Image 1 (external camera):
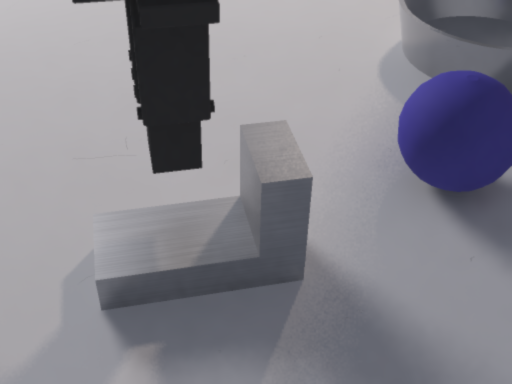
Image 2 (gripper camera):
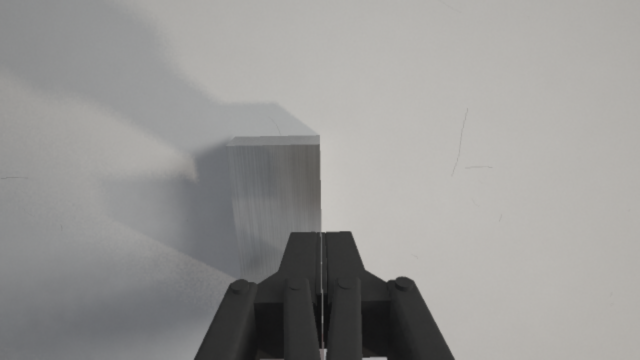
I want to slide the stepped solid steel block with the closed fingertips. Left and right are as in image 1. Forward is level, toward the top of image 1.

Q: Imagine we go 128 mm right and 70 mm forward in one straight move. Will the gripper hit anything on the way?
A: Yes
